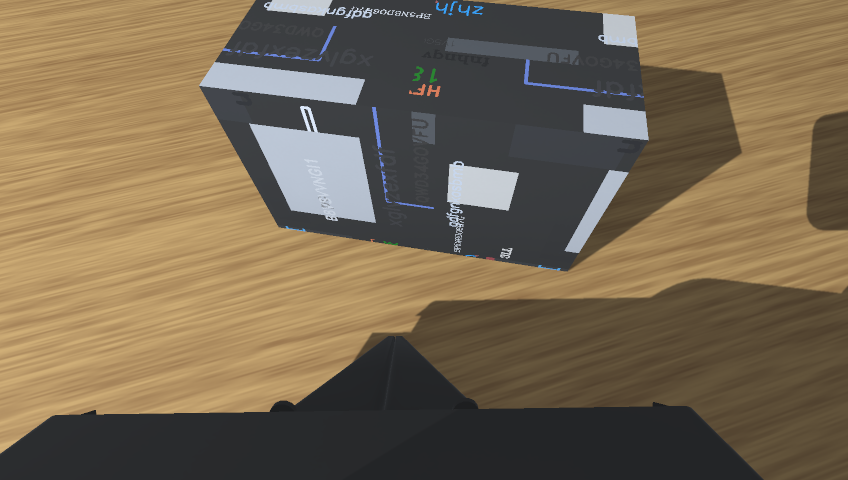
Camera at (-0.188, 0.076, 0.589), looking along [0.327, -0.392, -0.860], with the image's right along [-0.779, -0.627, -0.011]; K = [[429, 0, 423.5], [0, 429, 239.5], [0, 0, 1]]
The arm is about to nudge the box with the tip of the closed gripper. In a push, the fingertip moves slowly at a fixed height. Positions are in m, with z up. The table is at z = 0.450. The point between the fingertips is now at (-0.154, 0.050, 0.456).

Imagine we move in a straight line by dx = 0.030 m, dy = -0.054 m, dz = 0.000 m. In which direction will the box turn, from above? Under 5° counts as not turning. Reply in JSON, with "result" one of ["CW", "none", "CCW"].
{"result": "none"}

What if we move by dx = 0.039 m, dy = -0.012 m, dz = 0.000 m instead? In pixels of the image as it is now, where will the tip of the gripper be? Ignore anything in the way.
(335, 250)
